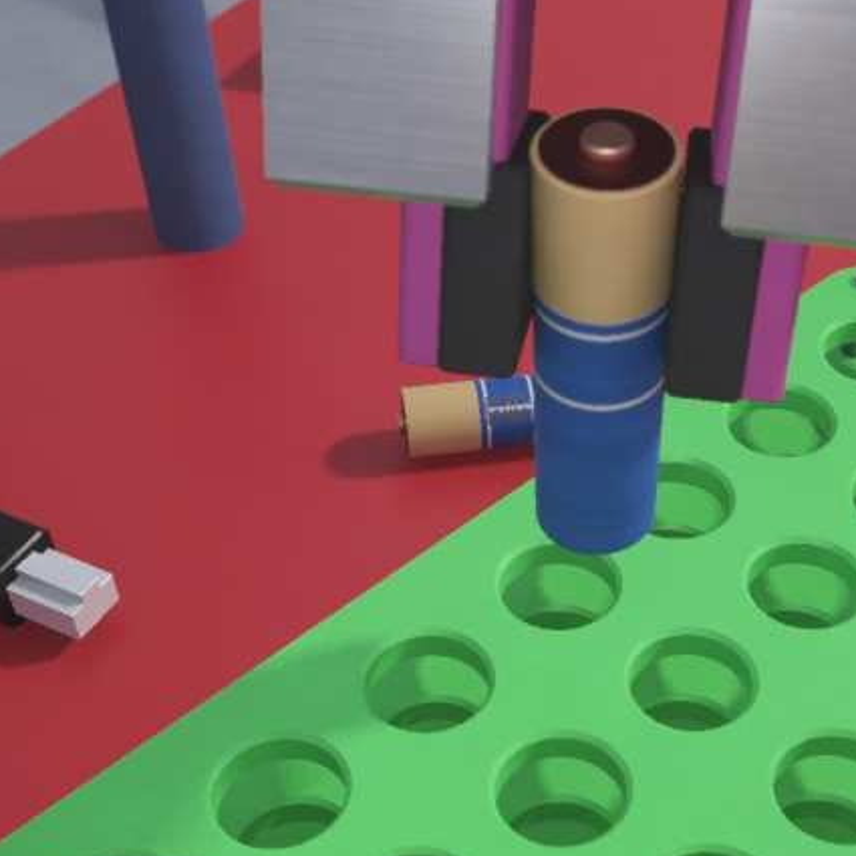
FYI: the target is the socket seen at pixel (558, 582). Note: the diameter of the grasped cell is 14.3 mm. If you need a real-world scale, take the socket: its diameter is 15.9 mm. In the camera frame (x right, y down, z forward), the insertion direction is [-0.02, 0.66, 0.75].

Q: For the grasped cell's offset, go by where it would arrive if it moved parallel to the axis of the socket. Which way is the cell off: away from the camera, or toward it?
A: toward

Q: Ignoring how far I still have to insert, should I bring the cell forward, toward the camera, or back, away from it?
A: I should bring it back.

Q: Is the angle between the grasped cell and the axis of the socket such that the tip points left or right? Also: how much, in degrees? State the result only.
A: 0°

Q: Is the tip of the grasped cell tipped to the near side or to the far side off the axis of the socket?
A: far side

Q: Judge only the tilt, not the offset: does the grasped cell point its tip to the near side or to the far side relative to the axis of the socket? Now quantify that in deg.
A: far side, 4°

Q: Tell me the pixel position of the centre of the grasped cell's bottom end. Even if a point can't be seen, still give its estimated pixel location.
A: (595, 511)

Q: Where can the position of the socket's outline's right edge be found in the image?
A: (617, 583)

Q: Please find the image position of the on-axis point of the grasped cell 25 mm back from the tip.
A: (600, 352)

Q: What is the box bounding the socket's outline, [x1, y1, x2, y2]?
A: [499, 540, 616, 626]

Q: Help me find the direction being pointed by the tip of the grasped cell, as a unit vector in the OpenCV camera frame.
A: [-0.02, 0.61, 0.79]

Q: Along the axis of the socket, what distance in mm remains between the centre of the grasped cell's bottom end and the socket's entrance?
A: 21 mm

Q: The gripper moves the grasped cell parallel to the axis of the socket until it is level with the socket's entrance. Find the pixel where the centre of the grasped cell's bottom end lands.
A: (591, 630)

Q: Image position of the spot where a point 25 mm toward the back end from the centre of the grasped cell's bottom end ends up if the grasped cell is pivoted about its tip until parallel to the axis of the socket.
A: (600, 343)
